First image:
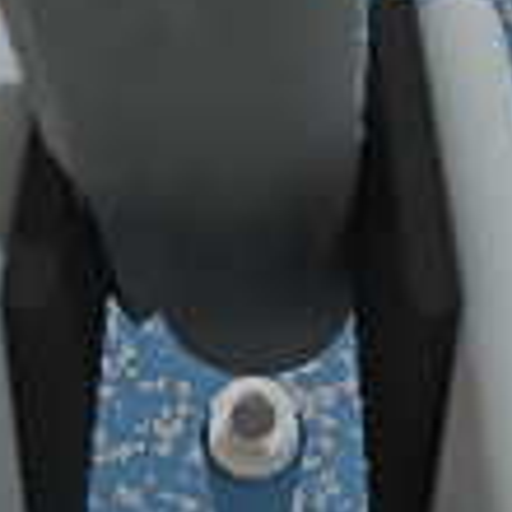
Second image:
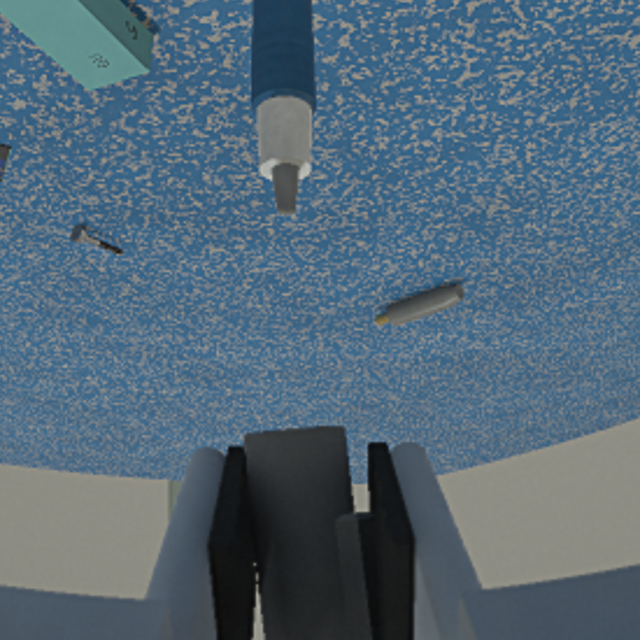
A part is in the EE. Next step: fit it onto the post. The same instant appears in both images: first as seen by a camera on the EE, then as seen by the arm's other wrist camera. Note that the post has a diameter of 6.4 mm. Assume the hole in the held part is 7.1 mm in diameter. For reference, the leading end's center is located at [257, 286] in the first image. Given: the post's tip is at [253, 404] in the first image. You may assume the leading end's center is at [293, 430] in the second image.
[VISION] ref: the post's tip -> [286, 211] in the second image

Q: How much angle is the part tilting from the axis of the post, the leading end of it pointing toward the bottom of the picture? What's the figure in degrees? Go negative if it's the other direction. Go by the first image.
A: 7

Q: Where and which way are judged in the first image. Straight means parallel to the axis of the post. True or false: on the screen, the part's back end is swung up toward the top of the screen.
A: True

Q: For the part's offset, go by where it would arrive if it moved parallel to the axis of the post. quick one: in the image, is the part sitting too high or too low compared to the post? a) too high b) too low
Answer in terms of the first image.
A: a

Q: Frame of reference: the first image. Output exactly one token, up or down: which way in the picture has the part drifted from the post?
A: up

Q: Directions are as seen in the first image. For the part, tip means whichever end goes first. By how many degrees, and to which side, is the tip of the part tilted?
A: 3° to the right

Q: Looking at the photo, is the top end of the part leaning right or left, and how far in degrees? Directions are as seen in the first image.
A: Left, 3°
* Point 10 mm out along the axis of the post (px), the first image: [254, 375]
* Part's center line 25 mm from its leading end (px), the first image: [223, 44]
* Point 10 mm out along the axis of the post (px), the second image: [289, 298]
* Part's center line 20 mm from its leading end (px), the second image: [315, 623]
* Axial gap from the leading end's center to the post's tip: 23.4 mm
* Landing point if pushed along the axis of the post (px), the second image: [286, 219]
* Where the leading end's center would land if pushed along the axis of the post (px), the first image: [255, 375]

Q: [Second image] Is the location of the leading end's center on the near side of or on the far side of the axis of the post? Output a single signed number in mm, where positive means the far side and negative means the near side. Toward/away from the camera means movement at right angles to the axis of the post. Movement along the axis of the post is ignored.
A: 2.0
